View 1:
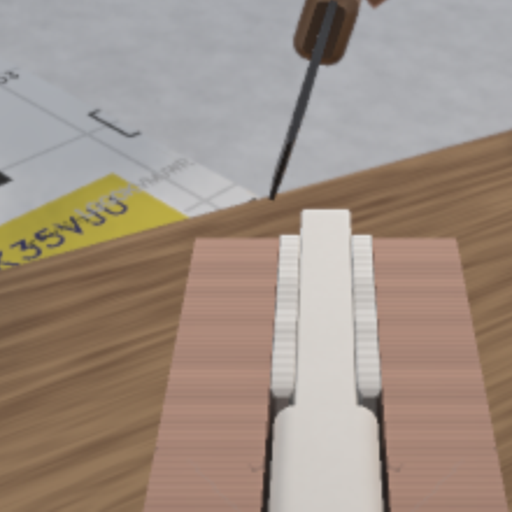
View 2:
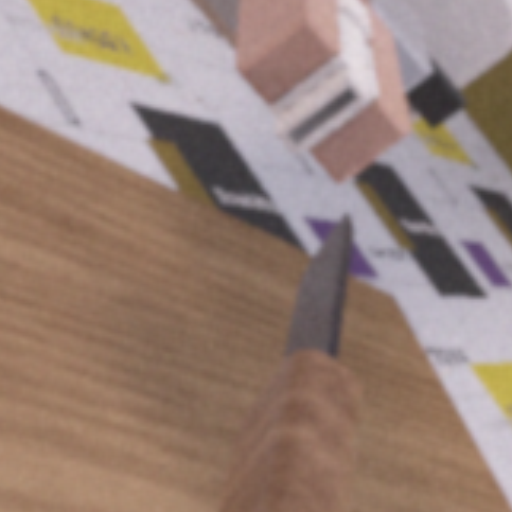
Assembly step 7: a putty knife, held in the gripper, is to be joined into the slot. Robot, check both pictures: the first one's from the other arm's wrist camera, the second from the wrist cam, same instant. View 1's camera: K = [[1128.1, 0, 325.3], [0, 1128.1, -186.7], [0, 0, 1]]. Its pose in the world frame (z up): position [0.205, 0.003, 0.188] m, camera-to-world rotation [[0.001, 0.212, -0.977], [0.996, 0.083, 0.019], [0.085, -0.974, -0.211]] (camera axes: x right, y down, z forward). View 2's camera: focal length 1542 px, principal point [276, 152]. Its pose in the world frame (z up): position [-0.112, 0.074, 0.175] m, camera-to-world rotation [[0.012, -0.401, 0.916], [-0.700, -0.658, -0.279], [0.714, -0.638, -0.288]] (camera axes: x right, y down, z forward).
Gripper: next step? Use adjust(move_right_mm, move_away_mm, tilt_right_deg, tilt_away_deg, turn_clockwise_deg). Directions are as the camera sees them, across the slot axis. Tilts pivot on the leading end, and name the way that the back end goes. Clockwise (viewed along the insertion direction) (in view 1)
adjust(5.6, -4.3, -7, -1, 17)
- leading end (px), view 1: [280, 171]
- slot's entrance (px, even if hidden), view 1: [325, 271]
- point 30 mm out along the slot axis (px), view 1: [325, 128]
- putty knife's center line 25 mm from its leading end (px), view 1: [306, 86]
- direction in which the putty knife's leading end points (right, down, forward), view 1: [-0.12, 0.20, -0.97]
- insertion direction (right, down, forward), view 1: [0.00, 0.22, -0.98]
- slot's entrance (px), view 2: [322, 116]
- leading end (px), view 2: [330, 237]
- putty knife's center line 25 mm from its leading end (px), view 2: [316, 314]
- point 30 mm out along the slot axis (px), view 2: [327, 201]
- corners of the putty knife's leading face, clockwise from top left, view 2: [345, 211], [350, 214], [314, 262], [310, 259]
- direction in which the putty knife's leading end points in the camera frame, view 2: [0.10, -0.32, 0.94]
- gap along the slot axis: 26.5 mm
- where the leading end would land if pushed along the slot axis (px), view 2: [325, 159]
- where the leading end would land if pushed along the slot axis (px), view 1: [270, 306]

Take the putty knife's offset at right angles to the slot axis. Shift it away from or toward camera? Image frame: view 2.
Toward
